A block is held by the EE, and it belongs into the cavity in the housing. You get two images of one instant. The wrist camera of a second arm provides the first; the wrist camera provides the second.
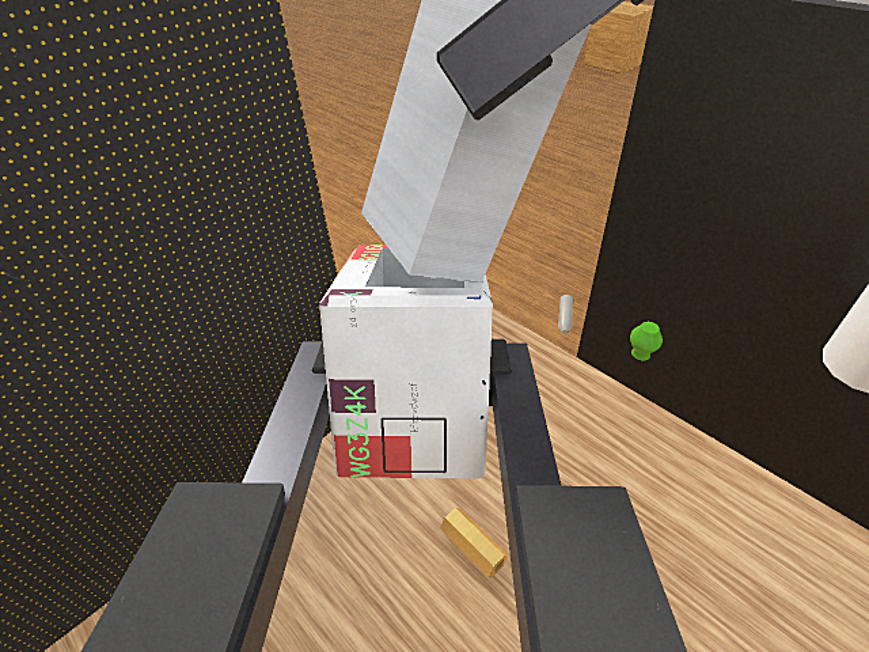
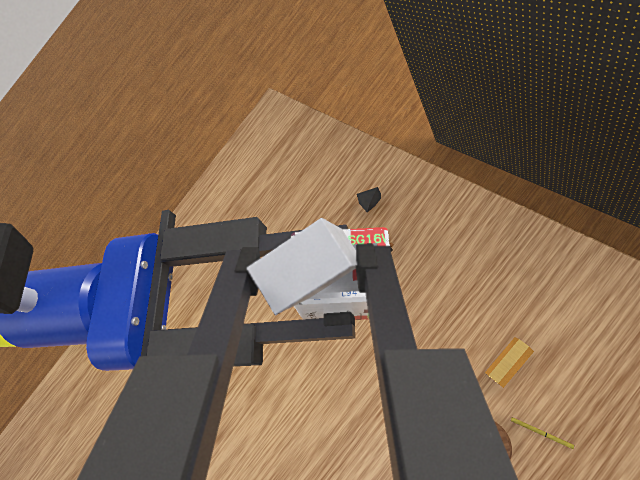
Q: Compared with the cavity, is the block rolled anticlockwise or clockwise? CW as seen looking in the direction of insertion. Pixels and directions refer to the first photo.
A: Anticlockwise

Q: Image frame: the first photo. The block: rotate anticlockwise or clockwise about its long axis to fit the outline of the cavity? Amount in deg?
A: Clockwise, 29°

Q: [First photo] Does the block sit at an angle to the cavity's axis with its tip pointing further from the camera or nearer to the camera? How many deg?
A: Further, 8°

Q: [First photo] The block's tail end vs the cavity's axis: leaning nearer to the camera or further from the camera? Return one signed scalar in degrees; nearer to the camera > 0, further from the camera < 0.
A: 8

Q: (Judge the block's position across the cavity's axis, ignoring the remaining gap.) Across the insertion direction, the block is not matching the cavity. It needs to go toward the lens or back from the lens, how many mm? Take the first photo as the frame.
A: Back from the lens, 7.5 mm.

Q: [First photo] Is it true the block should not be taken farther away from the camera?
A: No

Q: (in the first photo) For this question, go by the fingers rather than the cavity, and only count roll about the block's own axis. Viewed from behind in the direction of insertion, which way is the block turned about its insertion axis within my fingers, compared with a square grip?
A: Anticlockwise

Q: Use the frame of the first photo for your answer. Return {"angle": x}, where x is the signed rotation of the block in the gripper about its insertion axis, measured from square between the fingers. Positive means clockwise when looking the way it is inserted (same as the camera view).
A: {"angle": -31}

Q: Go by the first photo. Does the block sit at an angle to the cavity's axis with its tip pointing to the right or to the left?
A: Left

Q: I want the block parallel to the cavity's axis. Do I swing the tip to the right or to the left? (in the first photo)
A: Right

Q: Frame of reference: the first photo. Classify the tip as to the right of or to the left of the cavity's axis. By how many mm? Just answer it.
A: Left, 0.6 mm

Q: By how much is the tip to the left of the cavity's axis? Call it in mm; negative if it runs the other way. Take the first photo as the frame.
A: 0.6
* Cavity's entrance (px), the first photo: (420, 265)
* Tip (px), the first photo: (418, 247)
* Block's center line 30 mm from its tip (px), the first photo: (462, 120)
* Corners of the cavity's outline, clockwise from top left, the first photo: (382, 248), (465, 248), (470, 287), (364, 287)
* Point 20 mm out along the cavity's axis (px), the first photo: (419, 185)
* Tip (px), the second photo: (325, 263)
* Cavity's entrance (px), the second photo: (341, 267)
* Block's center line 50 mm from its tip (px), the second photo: (300, 266)
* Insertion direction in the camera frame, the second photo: [0.09, 0.38, 0.92]
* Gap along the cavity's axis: 6.7 mm
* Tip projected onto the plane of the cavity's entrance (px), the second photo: (326, 268)
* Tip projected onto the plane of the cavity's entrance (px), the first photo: (418, 274)
